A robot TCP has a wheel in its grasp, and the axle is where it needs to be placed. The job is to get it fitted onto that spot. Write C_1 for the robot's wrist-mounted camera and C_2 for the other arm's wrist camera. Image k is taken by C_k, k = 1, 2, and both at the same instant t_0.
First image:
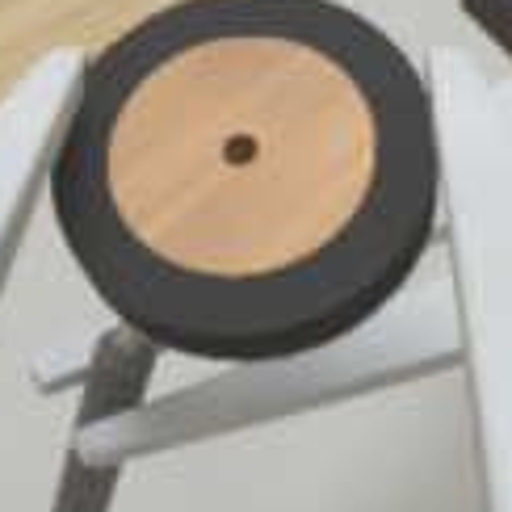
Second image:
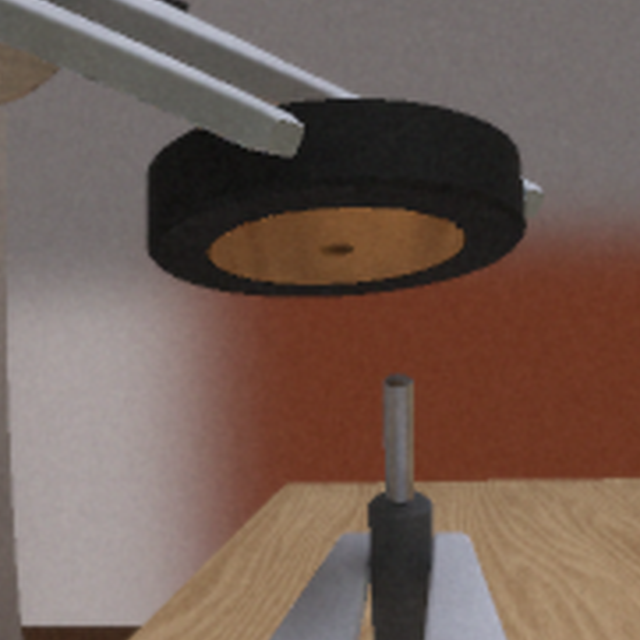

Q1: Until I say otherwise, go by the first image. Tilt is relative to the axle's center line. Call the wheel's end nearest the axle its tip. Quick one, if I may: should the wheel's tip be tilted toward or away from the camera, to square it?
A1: Toward

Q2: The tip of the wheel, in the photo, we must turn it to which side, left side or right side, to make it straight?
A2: left

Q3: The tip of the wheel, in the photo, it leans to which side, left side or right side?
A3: right

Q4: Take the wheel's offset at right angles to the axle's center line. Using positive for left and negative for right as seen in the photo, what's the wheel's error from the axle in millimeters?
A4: -9 mm

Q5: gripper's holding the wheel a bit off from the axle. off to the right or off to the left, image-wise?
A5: to the right

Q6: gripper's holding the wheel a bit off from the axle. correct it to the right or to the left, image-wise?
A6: to the left
